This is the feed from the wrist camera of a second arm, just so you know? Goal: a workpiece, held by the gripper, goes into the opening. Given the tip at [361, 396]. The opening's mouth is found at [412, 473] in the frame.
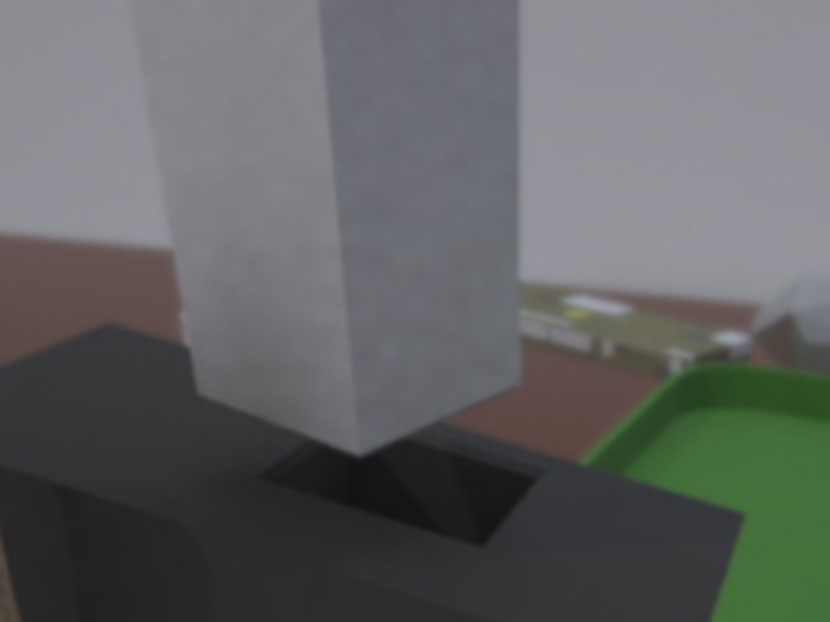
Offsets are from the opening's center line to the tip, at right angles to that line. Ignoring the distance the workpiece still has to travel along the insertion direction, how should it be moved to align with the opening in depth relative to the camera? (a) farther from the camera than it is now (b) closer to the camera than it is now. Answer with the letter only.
a

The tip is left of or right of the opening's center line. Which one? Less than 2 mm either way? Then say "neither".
left

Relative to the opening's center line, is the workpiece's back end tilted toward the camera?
yes

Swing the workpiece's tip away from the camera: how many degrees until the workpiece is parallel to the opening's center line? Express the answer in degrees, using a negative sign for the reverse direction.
-2.2

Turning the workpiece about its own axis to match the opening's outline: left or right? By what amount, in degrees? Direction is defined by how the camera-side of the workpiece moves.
23.3 deg right

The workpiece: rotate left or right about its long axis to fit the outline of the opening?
right

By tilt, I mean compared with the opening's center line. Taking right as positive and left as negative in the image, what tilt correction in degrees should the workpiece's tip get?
-11.1°

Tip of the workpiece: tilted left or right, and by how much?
Right by 11.1°
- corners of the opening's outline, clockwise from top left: [268, 477], [354, 414], [540, 470], [480, 543]

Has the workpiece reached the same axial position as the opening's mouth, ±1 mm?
no
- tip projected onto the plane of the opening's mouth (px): [351, 488]
